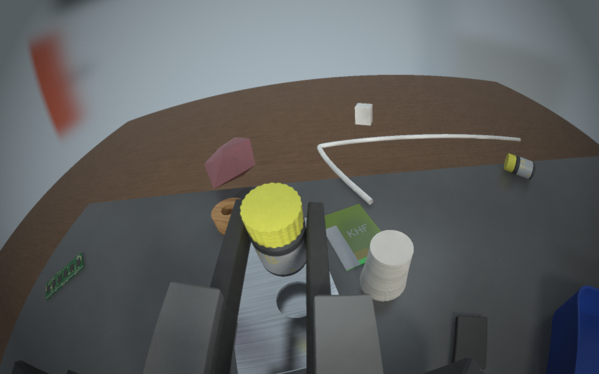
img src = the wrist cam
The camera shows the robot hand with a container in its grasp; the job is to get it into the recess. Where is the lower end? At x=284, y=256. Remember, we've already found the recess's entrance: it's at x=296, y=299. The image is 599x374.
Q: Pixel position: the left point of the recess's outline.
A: x=276, y=304
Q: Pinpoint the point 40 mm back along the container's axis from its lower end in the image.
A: x=272, y=213
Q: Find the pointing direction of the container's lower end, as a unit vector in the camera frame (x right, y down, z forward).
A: [0.07, 0.67, 0.74]
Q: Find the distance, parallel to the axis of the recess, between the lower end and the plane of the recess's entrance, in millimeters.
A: 44.3 mm
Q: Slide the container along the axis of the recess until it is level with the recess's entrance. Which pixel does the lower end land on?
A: x=296, y=293
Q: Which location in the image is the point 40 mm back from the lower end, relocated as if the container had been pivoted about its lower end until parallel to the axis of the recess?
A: x=268, y=200
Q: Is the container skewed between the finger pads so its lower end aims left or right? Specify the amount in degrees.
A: right, 6 degrees
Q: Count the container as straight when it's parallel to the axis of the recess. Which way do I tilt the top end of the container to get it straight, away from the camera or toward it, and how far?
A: Away from the camera, 11 degrees
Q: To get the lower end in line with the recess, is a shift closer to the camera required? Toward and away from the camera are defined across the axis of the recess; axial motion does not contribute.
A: yes
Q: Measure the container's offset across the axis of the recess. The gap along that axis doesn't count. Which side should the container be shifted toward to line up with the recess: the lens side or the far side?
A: the lens side
